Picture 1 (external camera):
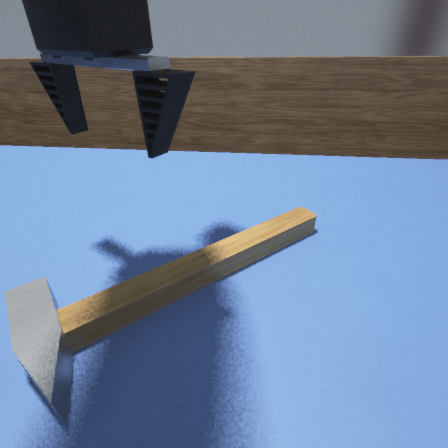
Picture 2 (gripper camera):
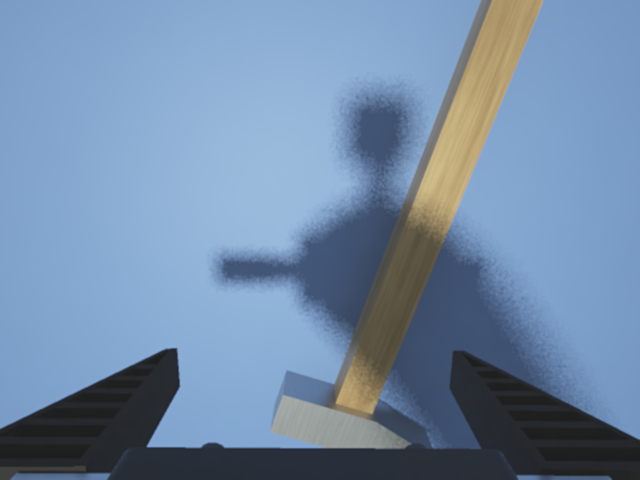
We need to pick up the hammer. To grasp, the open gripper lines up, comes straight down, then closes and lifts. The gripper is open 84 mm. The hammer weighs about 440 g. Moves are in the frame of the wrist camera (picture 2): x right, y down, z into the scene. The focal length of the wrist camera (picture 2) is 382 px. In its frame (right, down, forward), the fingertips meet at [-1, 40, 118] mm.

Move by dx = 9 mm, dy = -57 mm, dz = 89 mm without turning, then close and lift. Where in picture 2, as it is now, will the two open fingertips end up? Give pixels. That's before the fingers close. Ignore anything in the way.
[255, 207] and [410, 209]

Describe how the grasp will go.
A finger hits the hammer on the way in.
